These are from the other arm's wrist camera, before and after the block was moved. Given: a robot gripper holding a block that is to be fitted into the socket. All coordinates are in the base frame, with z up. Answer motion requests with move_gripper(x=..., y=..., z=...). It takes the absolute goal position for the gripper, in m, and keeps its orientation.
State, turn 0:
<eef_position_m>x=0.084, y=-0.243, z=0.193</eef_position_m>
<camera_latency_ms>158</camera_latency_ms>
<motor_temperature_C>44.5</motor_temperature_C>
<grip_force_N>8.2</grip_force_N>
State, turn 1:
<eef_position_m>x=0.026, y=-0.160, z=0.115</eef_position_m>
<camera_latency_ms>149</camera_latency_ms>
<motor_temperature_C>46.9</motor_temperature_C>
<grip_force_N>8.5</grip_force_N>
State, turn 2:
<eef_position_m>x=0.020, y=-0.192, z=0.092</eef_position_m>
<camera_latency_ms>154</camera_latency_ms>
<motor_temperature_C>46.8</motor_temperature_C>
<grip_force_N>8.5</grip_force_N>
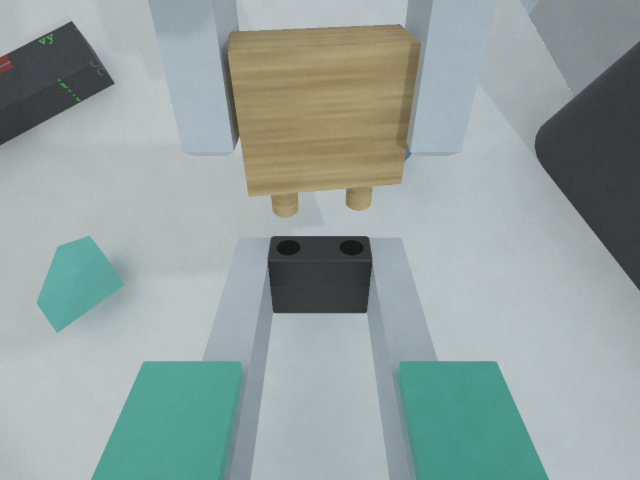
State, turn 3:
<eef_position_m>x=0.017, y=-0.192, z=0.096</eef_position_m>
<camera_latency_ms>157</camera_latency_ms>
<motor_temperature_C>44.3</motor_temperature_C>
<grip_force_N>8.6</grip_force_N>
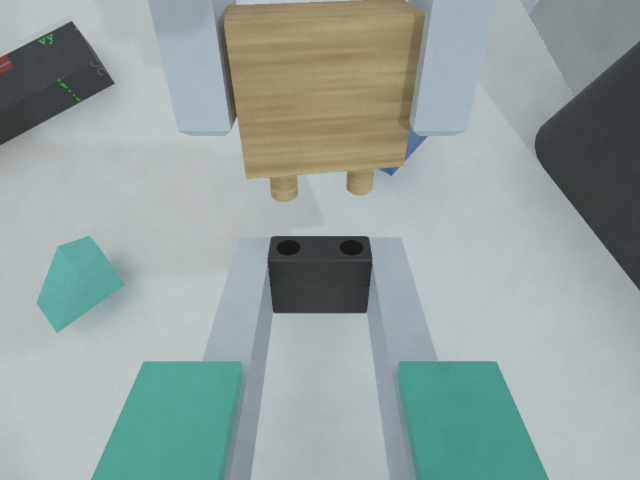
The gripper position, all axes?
x=0.017, y=-0.192, z=0.096
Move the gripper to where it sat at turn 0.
move_gripper(x=0.084, y=-0.243, z=0.193)
